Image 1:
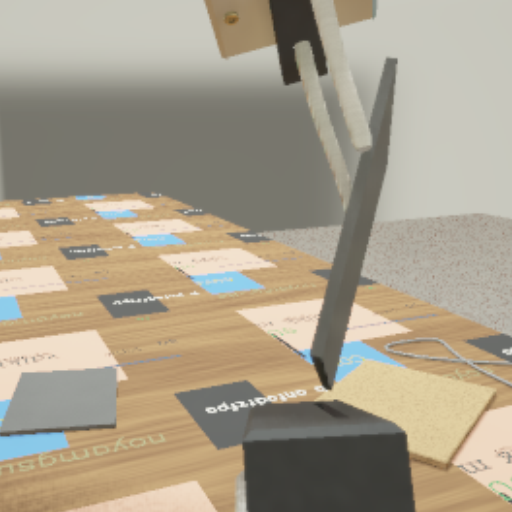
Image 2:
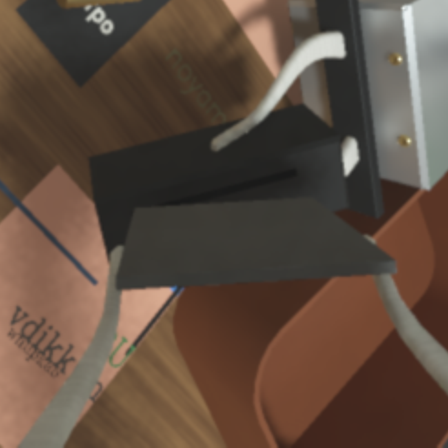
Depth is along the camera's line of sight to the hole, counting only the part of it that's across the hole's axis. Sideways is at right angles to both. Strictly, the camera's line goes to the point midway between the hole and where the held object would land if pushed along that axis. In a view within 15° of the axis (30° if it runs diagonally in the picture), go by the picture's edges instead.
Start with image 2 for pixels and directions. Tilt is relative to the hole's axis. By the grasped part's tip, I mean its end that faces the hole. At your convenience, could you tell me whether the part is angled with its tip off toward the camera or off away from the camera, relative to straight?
Away
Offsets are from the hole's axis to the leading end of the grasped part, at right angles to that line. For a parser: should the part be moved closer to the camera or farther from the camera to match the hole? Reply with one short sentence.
It should be moved closer to the camera.
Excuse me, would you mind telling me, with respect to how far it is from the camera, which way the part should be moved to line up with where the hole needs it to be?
Nearer the camera
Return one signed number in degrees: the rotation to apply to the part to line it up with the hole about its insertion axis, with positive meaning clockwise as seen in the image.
-9
